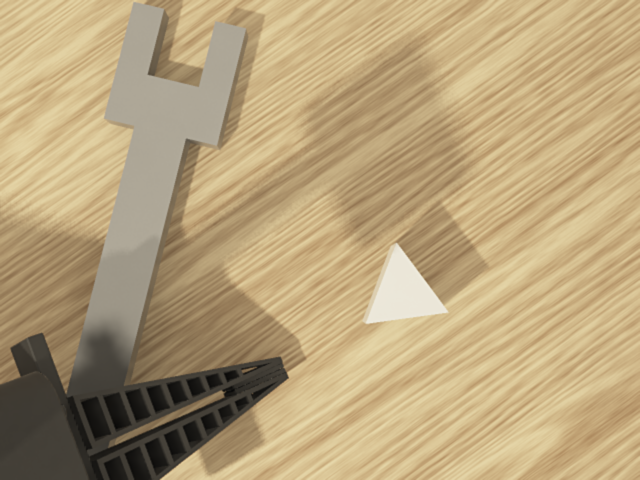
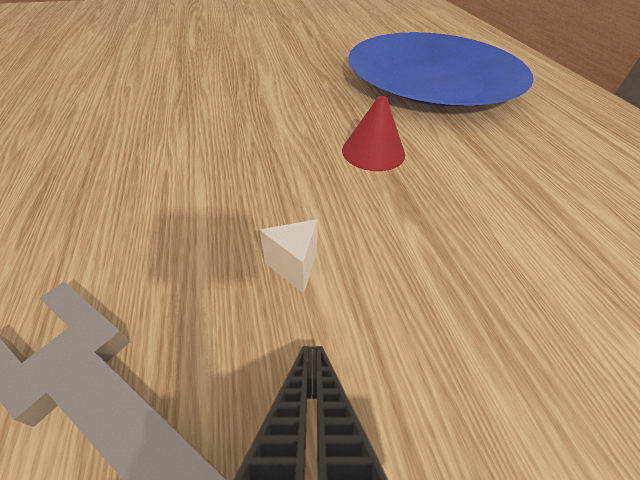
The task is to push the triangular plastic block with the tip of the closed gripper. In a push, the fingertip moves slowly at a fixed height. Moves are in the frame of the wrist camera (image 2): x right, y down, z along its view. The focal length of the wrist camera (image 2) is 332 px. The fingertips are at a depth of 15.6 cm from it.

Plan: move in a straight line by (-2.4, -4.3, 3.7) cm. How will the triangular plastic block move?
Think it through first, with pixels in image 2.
The push goes from (312, 355) to (272, 259).
In image 2, it goes mostly up.
The center of mass is at (294, 253). Projected to the push's height, it's at (294, 261).
The push's line passes left of the center of mass.
Pushing up, left of the center of mass, turns it clockwise.
Answer: It slides, and turns clockwise by about 15° (seen from above).
